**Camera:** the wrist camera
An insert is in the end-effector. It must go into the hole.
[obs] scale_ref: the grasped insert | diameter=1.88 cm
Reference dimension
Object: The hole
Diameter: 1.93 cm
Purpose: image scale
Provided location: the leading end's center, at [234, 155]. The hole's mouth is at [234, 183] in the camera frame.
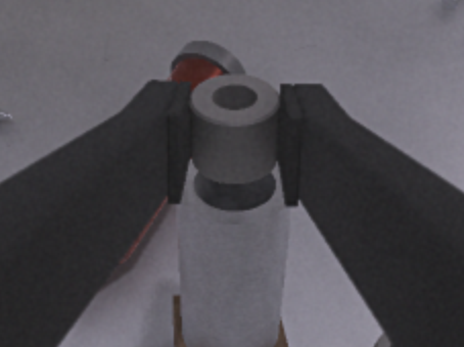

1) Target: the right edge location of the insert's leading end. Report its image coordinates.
[277, 156]
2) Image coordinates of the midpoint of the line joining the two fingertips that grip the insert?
[234, 121]
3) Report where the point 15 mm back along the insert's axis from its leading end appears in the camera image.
[234, 98]
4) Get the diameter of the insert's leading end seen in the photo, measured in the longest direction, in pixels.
86 px
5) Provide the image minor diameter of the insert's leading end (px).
54 px
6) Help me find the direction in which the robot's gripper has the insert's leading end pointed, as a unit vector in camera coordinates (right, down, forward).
[0.02, 0.85, 0.52]
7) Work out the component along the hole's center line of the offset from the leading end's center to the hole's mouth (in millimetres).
12.2 mm
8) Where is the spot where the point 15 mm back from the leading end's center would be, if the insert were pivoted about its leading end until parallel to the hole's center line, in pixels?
[236, 98]
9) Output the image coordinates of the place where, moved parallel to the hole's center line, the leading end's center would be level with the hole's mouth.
[233, 197]
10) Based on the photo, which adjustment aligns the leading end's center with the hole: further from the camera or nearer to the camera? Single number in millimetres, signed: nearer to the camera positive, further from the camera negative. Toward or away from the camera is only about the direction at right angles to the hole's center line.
-5.0
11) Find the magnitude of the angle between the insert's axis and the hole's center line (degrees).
1°
